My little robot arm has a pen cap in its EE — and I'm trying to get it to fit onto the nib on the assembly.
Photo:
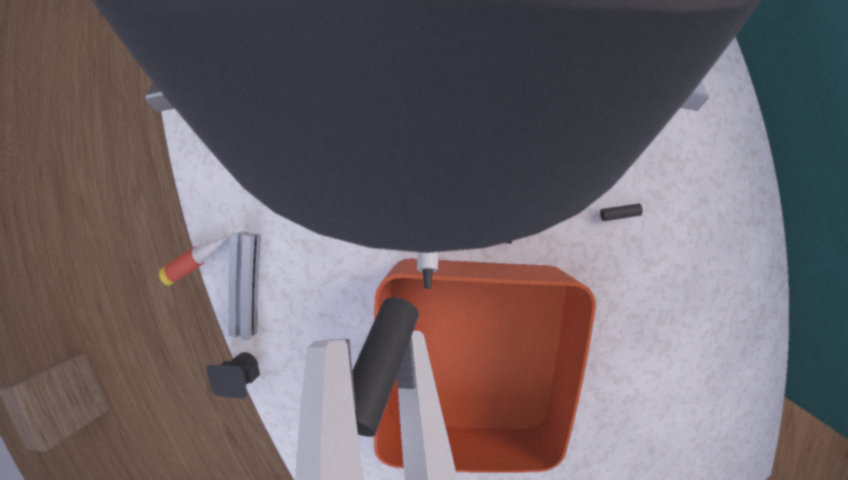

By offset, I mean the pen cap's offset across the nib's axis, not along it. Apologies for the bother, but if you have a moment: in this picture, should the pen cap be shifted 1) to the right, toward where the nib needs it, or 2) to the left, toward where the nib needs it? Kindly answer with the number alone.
1
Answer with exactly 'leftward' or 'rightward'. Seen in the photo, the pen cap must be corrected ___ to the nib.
rightward
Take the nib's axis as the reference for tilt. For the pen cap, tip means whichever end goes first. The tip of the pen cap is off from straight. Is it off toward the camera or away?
away
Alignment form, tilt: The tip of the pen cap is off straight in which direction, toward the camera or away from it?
The tip is off straight by 28° away from the camera.
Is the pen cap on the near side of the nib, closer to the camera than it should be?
No
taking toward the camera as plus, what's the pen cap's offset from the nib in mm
-4.2 mm
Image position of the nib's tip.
x=427, y=288
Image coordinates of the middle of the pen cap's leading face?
x=400, y=309
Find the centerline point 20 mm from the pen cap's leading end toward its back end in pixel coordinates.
x=376, y=369
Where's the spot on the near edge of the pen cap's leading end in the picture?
x=402, y=298
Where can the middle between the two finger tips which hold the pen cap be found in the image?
x=374, y=335
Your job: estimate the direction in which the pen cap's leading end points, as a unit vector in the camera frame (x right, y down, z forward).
[0.27, -0.64, 0.72]
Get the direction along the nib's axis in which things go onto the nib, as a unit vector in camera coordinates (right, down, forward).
[0.00, -0.94, 0.34]
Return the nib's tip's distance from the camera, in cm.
10.5 cm
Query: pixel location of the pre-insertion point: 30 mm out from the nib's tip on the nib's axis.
x=427, y=400
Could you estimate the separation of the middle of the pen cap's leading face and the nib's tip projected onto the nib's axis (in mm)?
5.2
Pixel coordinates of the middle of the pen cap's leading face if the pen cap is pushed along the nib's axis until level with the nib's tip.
x=400, y=291
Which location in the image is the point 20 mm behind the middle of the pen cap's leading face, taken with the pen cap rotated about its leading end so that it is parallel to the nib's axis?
x=399, y=381
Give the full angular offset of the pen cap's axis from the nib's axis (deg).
32
